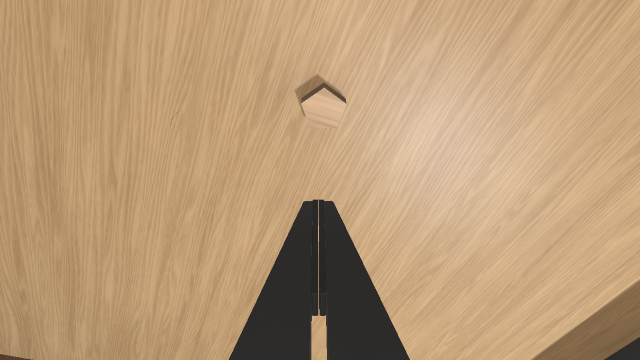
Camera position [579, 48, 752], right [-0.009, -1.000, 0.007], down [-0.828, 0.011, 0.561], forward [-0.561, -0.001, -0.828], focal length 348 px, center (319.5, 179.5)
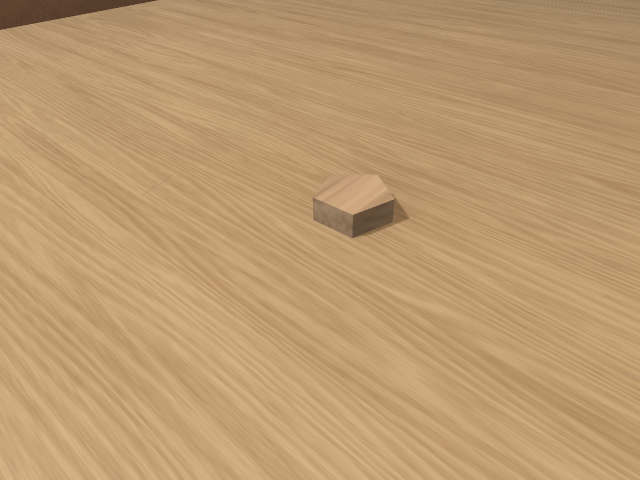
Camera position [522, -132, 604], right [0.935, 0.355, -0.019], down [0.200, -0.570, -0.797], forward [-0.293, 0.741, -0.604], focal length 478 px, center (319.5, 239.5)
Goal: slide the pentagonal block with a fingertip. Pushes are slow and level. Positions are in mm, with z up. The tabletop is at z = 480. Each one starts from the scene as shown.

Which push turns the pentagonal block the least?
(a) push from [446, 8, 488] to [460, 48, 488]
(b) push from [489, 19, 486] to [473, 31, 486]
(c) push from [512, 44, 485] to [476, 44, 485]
(c)

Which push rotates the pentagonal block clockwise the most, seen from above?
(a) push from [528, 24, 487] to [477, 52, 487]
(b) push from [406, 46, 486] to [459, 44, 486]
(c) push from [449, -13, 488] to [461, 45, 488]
(c)

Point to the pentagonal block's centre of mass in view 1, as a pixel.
[323, 107]

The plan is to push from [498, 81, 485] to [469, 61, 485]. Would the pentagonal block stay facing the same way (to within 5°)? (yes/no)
no

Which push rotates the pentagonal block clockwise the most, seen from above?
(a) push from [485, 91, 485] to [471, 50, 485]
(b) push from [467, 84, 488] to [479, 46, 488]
(b)
